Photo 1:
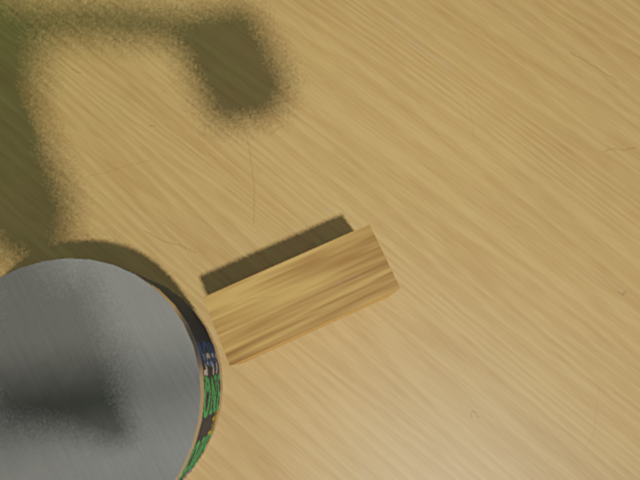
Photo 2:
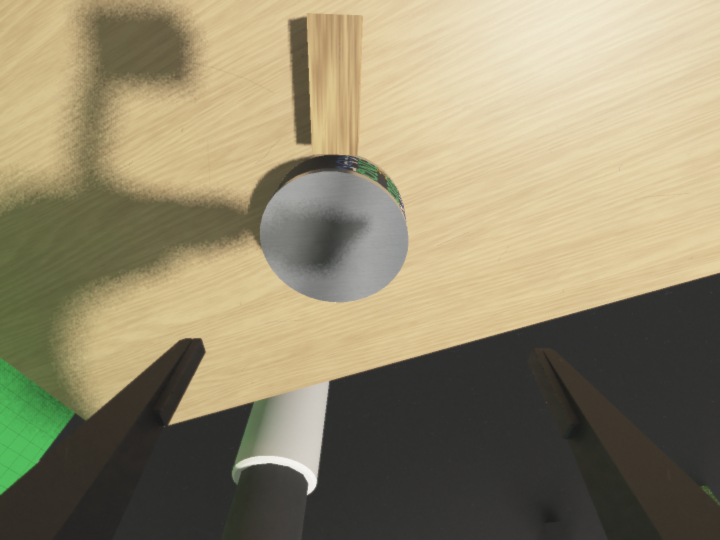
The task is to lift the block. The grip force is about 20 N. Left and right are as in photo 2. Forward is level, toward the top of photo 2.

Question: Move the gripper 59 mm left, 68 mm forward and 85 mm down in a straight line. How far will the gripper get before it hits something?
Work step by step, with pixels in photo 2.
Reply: Path of the gripper's tip: (365, 349) to (214, 52)
Height above the table: 144 mm to 59 mm
Nothing is in the way.
Answer: All the way
